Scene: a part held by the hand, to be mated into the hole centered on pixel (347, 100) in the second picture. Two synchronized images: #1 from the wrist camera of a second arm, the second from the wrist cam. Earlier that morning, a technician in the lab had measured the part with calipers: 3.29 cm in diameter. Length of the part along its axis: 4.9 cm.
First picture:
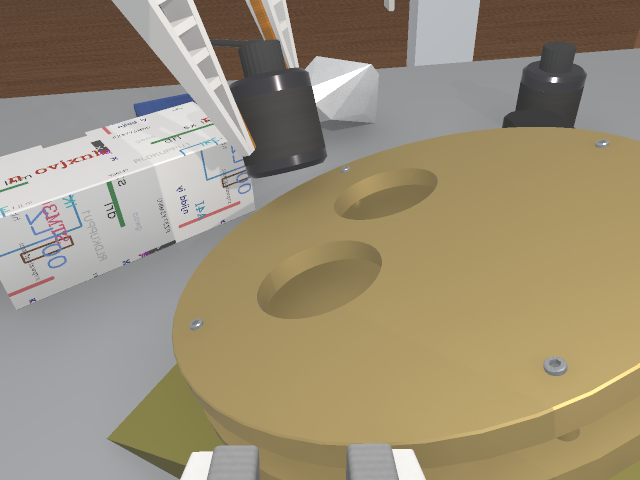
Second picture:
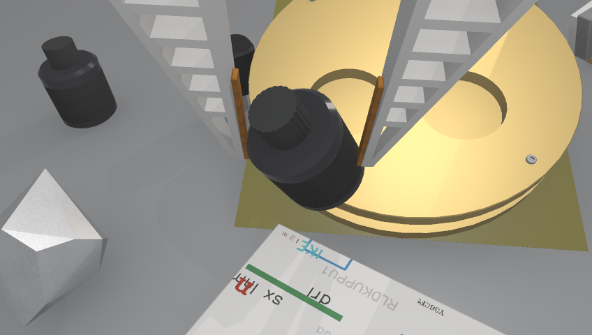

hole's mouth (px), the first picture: (384, 192)
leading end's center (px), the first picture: (288, 169)
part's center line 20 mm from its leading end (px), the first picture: (276, 120)
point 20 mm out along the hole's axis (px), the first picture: (369, 140)
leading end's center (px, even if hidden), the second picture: (325, 172)
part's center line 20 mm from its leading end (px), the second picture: (306, 150)
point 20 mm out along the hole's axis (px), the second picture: (347, 71)
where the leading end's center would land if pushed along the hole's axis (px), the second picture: (326, 183)
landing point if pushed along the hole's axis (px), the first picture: (296, 191)
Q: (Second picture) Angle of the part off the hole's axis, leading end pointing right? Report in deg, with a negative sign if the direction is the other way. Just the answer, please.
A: 17
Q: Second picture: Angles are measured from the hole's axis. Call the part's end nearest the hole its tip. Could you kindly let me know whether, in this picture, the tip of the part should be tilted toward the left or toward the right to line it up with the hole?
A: The tip should be tilted toward the left.
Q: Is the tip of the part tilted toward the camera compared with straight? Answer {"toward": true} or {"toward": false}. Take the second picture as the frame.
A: {"toward": false}
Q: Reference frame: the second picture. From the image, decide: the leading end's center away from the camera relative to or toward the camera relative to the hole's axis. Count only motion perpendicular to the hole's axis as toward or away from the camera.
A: toward
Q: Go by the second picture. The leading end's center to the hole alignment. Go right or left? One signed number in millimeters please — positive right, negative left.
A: 10.7
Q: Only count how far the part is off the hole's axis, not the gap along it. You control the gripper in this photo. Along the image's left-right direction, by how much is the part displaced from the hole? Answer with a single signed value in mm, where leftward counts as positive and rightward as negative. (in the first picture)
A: +31.3 mm
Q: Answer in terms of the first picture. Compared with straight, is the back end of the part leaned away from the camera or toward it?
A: Away from the camera
